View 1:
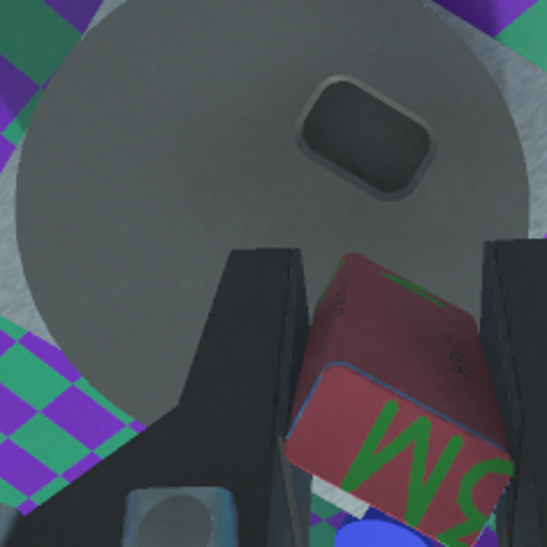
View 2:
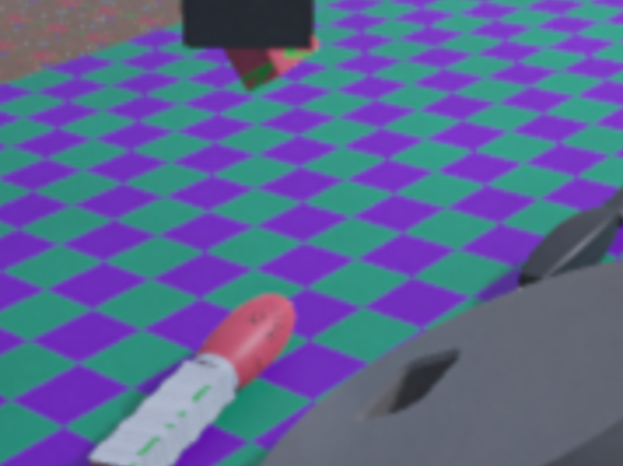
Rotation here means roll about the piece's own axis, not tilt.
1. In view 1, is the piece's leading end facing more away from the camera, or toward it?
away
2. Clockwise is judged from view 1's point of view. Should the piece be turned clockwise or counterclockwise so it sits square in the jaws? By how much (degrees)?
counterclockwise, 31°
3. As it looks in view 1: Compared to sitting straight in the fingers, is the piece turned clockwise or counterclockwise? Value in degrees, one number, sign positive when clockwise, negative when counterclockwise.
31
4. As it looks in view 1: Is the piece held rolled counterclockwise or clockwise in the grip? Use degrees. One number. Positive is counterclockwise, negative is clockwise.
-31
